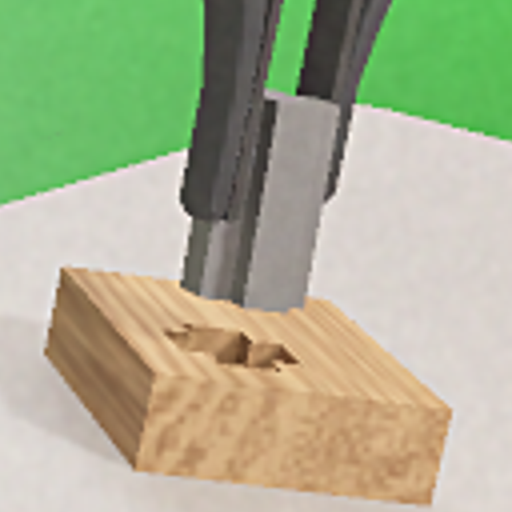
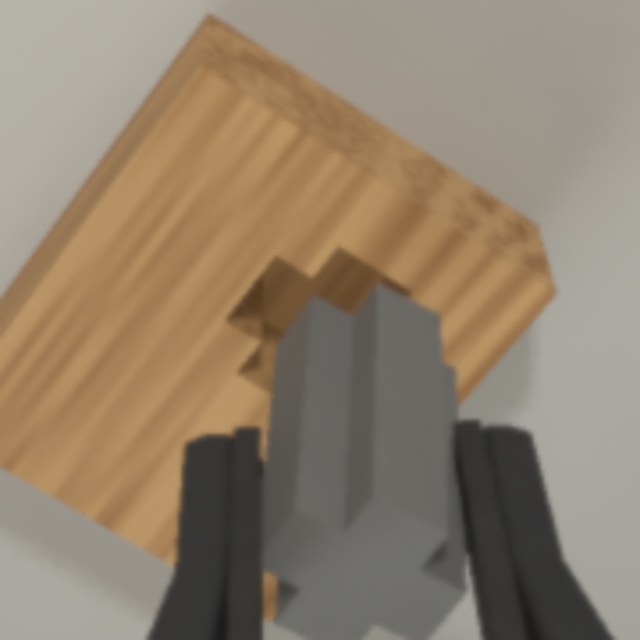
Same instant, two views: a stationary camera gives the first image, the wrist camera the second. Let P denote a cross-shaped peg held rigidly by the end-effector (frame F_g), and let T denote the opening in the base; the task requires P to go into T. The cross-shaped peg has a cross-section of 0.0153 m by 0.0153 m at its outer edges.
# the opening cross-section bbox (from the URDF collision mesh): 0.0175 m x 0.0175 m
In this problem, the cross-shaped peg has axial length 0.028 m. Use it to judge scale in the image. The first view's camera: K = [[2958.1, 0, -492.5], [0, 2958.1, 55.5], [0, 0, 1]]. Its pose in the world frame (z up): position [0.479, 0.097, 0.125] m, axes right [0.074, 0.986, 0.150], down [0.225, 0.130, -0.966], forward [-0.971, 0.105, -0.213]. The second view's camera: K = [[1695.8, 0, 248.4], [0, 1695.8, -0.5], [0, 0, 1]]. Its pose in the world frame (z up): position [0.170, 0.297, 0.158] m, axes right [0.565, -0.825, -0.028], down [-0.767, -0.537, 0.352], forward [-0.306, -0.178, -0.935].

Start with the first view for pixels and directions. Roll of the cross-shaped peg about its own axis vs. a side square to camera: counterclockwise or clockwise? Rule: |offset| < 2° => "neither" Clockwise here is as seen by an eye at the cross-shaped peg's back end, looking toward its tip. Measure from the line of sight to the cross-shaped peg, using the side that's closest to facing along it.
Counterclockwise

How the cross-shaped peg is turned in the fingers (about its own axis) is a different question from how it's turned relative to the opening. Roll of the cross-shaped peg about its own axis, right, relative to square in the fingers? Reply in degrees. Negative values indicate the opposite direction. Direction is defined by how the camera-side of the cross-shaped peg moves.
-31

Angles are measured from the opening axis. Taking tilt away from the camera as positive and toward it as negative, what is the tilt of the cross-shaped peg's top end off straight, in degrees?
+5°

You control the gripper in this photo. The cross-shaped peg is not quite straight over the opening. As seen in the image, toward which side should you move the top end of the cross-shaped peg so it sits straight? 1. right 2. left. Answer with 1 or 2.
1

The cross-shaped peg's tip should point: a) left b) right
a

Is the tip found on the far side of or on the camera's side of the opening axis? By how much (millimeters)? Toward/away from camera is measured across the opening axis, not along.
Camera's side, 5 mm

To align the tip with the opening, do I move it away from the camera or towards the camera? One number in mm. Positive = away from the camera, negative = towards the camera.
+5

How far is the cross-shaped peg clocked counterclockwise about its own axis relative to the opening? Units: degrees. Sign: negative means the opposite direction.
+5
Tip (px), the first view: [241, 298]
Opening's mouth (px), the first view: [231, 347]
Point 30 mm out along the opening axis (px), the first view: [275, 139]
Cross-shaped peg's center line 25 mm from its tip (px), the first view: [273, 118]
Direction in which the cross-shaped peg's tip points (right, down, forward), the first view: [-0.14, 0.98, 0.12]
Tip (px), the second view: [366, 357]
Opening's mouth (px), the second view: [323, 333]
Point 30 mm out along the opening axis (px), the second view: [328, 531]
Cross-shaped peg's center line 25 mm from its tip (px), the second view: [360, 550]
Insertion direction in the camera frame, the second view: [0.03, -0.35, 0.94]
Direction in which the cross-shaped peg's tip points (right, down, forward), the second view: [0.08, -0.42, 0.90]
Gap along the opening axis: 8 mm
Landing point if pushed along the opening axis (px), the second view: [363, 310]
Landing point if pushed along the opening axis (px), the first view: [229, 356]
